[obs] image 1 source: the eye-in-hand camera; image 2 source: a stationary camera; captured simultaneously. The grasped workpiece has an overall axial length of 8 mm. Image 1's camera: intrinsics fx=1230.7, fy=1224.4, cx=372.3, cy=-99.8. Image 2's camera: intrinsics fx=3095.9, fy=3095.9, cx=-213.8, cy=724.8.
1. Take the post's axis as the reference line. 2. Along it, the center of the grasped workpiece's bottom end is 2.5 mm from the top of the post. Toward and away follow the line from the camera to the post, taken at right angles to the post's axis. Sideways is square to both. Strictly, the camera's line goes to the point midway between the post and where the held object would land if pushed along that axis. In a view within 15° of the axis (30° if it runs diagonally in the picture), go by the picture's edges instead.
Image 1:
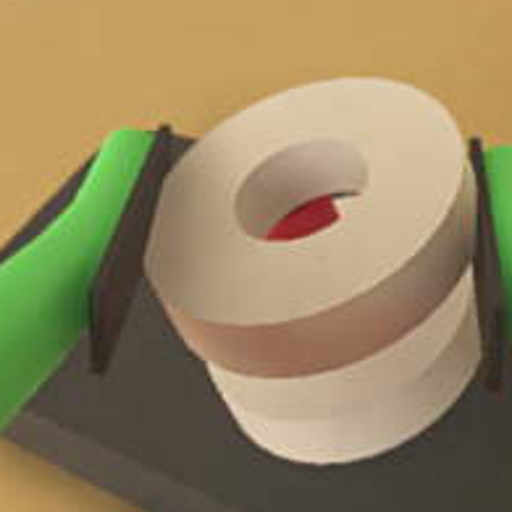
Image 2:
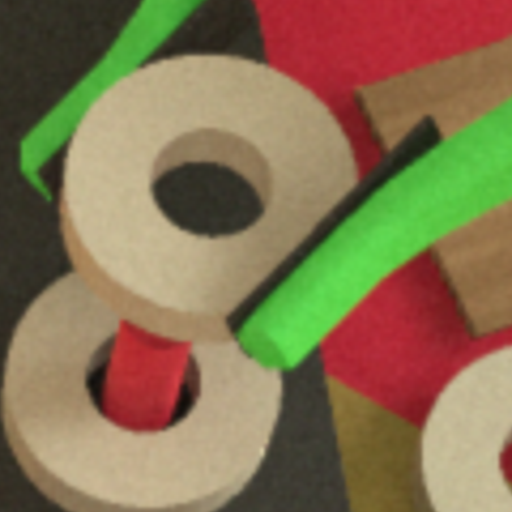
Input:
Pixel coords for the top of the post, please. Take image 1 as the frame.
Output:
[285, 191]
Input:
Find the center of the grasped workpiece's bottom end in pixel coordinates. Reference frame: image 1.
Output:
[324, 241]
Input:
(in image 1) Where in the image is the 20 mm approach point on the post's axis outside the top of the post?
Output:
[226, 68]
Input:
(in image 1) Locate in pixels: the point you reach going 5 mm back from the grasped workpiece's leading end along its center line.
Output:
[310, 210]
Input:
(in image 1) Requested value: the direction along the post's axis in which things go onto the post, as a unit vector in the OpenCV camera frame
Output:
[0.31, 0.83, 0.47]
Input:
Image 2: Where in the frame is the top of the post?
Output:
[160, 315]
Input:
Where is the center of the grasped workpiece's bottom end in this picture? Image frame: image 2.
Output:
[203, 214]
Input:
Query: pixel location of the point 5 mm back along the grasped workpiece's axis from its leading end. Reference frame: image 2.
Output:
[208, 195]
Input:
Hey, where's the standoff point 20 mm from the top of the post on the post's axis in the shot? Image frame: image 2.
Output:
[180, 243]
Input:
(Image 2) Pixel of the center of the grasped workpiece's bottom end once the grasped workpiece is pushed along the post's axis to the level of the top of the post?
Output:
[201, 223]
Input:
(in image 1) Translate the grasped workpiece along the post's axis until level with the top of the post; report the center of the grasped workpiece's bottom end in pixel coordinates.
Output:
[331, 256]
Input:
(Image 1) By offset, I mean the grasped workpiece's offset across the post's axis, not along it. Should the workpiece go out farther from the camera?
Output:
Yes
